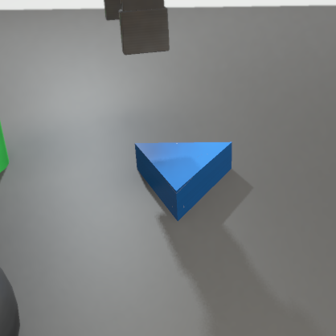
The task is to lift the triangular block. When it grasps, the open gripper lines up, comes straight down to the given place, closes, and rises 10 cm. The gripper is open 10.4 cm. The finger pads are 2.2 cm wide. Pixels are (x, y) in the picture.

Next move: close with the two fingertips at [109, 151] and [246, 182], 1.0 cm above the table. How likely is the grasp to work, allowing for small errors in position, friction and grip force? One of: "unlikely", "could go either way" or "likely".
likely
